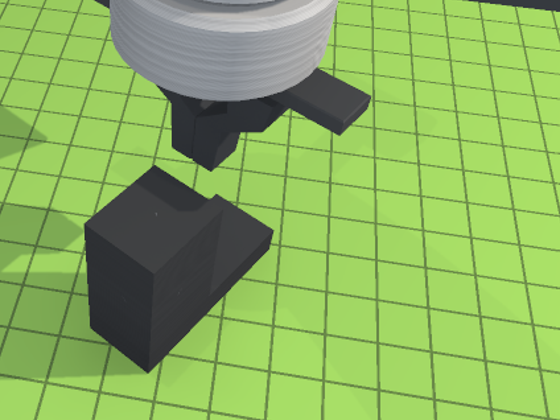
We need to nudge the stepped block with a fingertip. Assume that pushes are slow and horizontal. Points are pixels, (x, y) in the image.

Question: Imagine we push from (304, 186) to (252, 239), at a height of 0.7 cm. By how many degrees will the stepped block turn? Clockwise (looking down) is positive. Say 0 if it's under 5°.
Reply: 0
